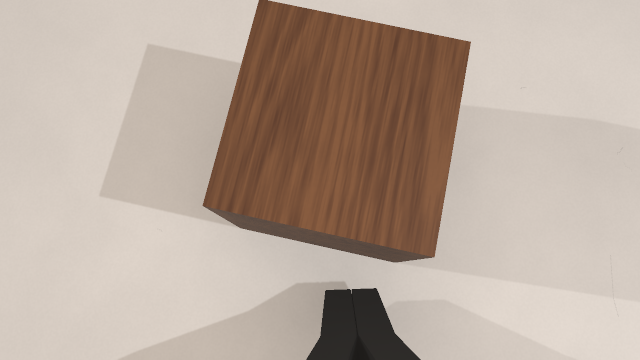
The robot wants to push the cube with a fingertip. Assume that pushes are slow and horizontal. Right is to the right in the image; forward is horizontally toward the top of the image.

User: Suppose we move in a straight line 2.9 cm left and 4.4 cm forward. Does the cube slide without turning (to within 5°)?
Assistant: No

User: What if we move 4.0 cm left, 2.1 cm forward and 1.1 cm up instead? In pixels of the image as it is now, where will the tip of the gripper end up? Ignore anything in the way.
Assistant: [215, 244]

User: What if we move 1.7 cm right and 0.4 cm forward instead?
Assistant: [406, 301]
